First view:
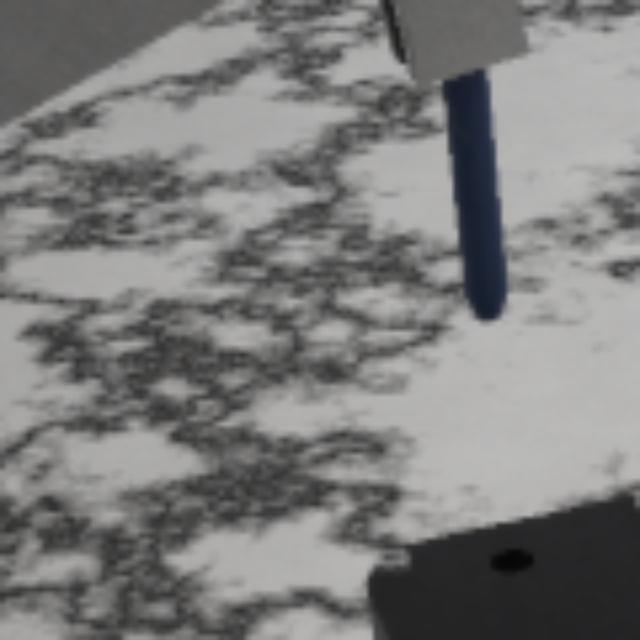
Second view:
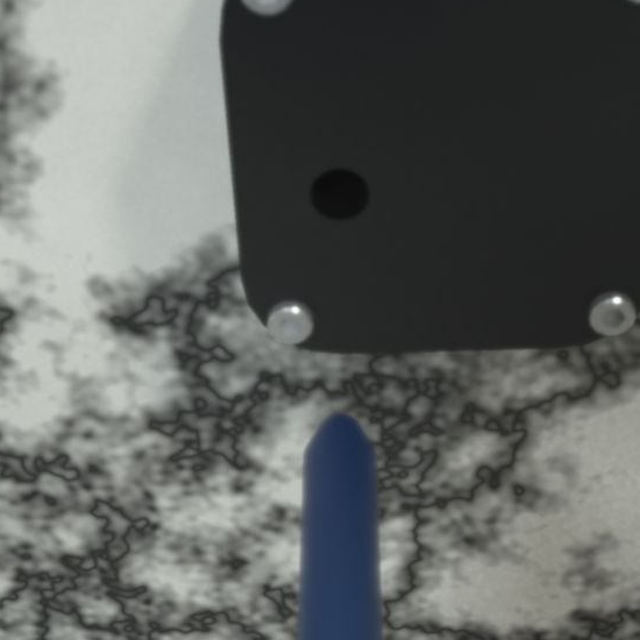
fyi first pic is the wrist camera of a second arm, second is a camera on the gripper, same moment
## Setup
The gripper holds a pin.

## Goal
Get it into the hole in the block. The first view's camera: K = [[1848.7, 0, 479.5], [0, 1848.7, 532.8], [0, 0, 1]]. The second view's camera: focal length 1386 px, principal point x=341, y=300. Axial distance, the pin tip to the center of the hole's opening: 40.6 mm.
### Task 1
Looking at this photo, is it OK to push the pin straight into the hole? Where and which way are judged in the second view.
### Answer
Yes. It's lined up and straight, so guide it straight in.
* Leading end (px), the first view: x=488, y=317
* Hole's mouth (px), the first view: x=511, y=561
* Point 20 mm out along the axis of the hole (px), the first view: x=500, y=445
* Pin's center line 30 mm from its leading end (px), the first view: x=468, y=111
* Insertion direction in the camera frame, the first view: [0.09, 0.86, 0.50]
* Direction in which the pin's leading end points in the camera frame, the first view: [0.09, 0.86, 0.50]
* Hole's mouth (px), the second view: x=339, y=194
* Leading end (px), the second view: x=340, y=429
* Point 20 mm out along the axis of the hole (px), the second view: x=339, y=297
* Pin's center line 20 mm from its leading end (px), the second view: x=340, y=598
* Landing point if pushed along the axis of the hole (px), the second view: x=340, y=193
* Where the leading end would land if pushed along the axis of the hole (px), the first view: x=512, y=561
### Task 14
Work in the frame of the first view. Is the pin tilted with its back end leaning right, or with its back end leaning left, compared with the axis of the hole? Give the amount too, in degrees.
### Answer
0°
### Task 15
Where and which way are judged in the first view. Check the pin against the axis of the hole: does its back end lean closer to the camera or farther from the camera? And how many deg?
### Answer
0°
